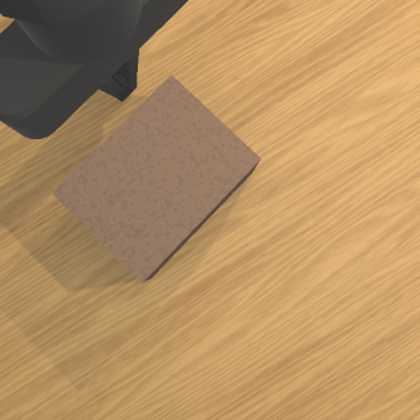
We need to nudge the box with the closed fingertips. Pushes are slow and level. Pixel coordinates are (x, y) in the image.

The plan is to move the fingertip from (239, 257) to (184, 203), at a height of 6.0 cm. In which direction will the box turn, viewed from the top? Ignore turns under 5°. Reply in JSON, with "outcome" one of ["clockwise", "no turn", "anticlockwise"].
{"outcome": "no turn"}
